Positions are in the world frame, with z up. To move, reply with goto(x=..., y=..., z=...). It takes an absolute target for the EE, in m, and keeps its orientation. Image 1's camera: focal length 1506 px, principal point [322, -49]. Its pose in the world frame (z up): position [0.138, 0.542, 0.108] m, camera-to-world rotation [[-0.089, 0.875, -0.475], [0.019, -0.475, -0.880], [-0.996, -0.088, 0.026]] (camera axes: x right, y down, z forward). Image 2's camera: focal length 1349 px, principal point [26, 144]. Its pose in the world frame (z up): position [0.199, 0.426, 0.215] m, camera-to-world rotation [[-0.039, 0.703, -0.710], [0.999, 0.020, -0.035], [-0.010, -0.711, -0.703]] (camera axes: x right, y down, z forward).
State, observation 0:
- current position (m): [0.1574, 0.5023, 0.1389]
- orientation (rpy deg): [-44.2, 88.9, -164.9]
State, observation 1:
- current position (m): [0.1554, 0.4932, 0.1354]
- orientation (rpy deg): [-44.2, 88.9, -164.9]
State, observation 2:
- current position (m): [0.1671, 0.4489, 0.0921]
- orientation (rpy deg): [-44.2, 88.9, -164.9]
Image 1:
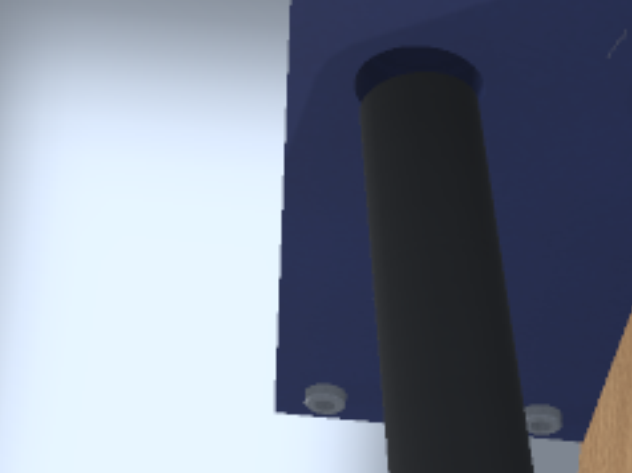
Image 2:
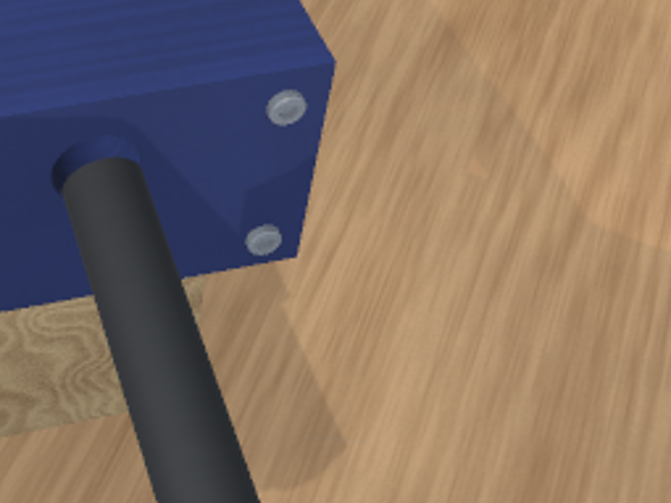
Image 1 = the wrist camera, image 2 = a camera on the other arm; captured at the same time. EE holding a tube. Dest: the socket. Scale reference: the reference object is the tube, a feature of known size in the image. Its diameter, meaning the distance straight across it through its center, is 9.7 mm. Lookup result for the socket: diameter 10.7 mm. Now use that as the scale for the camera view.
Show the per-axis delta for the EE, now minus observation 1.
[0.0117, -0.0443, -0.0433]
